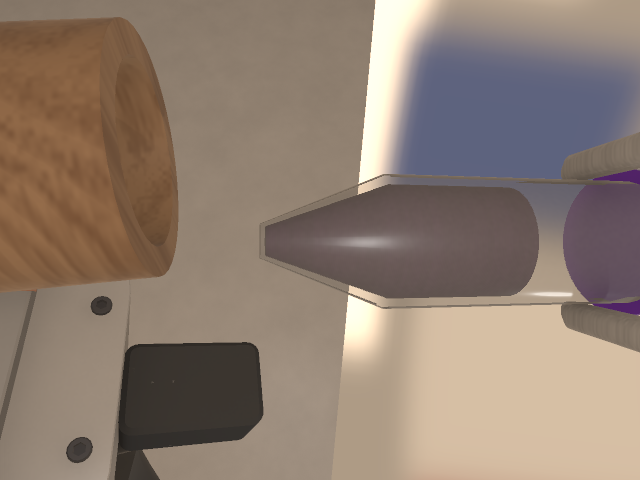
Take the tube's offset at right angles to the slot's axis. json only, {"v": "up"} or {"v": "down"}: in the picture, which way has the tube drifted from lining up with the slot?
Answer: {"v": "down"}

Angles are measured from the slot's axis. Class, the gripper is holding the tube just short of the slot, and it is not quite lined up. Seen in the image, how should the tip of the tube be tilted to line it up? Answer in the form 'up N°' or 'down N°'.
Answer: down 6°

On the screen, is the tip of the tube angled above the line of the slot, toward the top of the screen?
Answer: Yes

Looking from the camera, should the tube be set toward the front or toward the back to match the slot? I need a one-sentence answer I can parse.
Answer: It should be set toward the front.

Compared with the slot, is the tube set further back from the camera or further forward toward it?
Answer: Further back

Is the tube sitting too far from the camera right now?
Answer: Yes

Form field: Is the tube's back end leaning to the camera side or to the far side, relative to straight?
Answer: The back end leans 3° to the far side.

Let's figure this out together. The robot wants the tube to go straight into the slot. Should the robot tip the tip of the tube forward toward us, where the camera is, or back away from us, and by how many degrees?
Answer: Back away from us, 3 degrees.
